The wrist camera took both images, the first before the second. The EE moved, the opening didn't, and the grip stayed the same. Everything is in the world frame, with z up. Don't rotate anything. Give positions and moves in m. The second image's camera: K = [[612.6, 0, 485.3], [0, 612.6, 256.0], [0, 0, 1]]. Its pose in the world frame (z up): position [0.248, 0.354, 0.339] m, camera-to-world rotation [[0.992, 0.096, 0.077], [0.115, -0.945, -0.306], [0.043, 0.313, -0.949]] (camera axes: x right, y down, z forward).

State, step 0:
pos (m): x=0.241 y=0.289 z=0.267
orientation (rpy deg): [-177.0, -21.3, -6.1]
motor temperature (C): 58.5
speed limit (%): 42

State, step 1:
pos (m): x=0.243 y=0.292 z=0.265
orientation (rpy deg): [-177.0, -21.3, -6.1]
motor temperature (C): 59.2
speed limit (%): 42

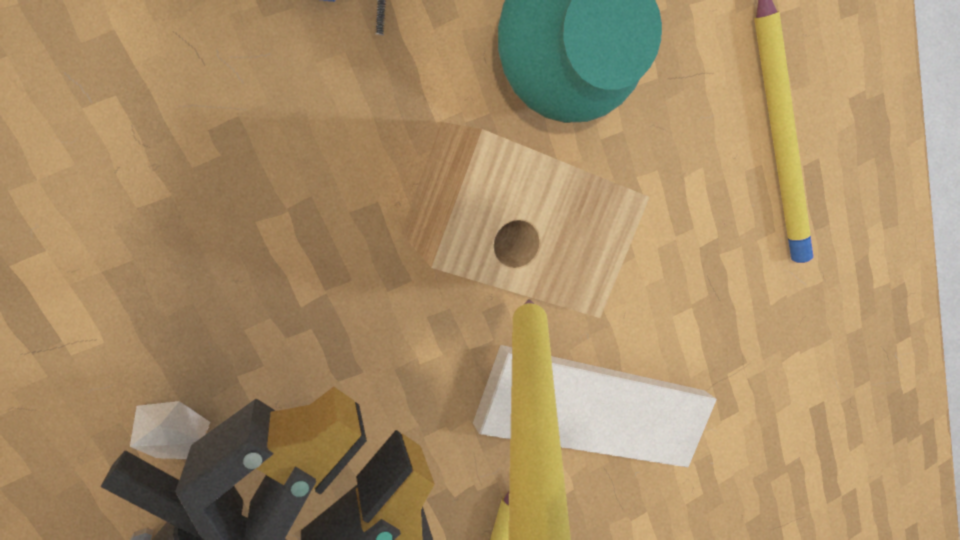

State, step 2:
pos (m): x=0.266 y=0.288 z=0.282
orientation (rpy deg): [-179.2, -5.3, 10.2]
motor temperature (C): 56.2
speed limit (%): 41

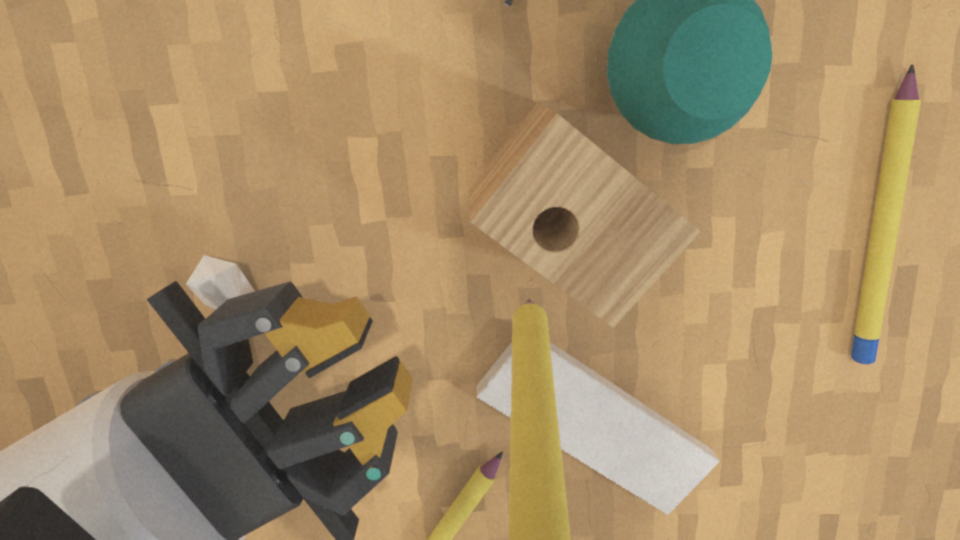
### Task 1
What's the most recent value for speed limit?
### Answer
41%
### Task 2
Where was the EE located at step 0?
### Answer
x=0.241 y=0.289 z=0.267
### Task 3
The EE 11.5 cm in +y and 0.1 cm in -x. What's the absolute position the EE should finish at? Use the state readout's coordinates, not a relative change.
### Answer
x=0.265 y=0.403 z=0.282
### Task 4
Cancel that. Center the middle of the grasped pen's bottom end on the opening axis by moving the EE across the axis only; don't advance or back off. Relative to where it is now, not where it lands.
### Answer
x=0.009 y=0.015 z=0.000
